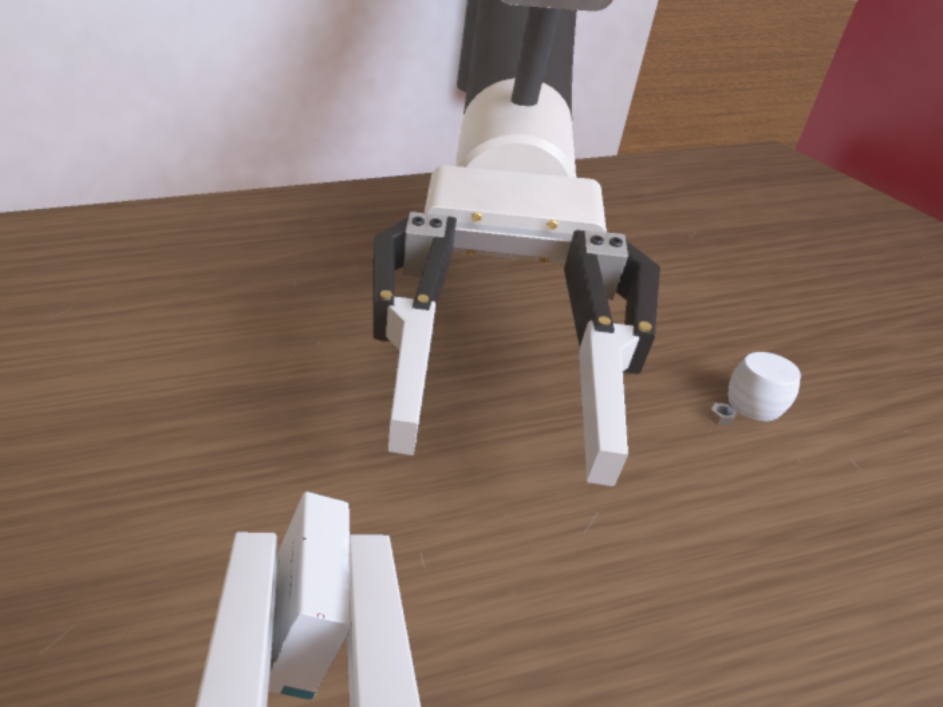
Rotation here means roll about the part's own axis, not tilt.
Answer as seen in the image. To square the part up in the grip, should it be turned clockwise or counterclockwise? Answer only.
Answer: counterclockwise
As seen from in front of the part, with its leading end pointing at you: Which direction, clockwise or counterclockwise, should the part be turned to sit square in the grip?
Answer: clockwise
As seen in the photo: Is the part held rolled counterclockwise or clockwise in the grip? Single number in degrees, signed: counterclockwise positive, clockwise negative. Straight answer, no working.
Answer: -17
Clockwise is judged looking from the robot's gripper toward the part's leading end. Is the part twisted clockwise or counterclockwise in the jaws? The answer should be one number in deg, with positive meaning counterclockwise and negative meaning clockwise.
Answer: -17
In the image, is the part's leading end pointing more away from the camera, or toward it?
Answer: away
